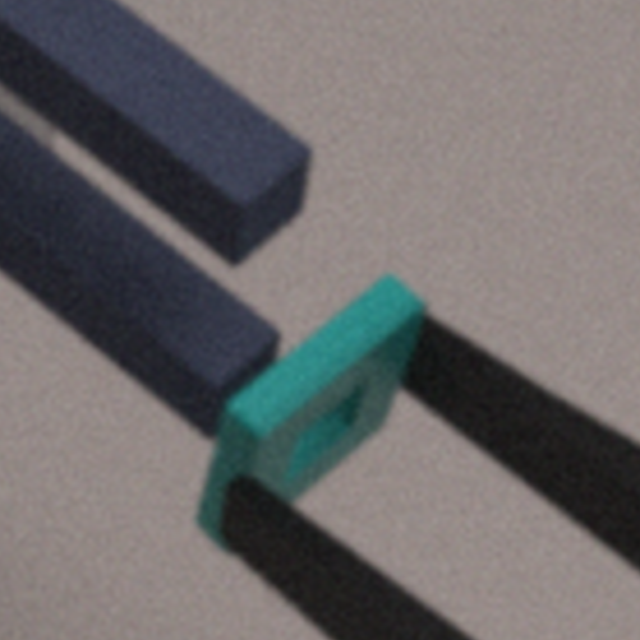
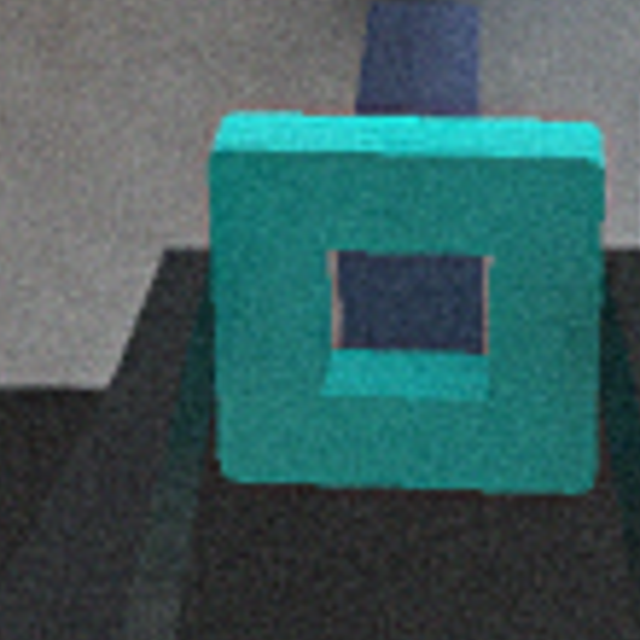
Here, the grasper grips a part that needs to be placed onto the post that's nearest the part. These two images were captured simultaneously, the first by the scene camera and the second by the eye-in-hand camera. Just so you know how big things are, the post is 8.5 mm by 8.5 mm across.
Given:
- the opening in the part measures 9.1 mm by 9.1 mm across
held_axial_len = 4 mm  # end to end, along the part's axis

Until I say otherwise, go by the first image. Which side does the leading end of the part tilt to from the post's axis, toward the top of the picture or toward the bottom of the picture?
Up
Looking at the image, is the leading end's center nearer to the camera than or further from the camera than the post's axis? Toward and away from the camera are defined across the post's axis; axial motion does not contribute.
Nearer
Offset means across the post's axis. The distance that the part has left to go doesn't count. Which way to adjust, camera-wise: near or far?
Far.
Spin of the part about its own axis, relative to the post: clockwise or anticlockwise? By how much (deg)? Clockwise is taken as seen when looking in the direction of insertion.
0 deg
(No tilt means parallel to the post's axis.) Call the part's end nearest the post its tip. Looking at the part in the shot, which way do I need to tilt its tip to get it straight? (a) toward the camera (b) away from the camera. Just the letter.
b
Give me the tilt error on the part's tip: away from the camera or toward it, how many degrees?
Toward the camera, 3°
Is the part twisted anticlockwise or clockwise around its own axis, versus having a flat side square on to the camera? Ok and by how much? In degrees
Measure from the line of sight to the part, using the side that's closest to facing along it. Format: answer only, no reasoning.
29 deg clockwise
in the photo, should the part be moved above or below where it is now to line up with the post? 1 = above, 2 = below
2
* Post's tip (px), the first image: [245, 387]
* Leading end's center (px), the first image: [289, 399]
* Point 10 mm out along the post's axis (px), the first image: [329, 455]
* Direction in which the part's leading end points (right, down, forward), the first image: [-0.69, -0.66, 0.29]
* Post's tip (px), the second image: [410, 291]
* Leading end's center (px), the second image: [410, 282]
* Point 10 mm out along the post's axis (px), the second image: [405, 378]
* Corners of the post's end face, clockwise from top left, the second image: [338, 225], [483, 226], [481, 357], [339, 355]
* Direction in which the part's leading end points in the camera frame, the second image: [0.06, -0.34, 0.94]
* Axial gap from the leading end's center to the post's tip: 4.7 mm
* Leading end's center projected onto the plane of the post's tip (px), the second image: [412, 244]
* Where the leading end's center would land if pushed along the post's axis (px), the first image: [249, 366]
